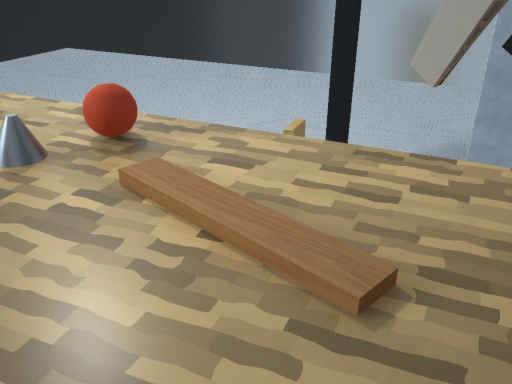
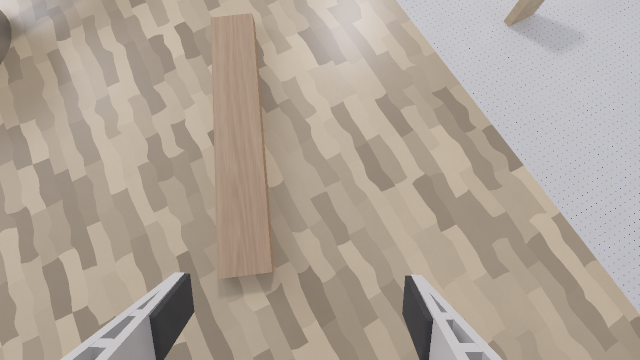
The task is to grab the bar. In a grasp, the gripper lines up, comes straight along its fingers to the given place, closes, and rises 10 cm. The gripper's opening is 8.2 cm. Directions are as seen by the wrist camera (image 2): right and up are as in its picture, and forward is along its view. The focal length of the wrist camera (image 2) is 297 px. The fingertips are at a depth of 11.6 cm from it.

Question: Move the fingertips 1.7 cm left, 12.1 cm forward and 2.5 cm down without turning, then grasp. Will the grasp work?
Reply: No

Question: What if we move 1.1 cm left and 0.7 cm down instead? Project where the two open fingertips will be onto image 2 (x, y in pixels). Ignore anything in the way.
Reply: (165, 309) and (375, 312)

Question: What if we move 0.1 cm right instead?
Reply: (194, 292) and (404, 294)

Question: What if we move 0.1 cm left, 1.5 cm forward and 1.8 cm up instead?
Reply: (206, 239) and (391, 240)
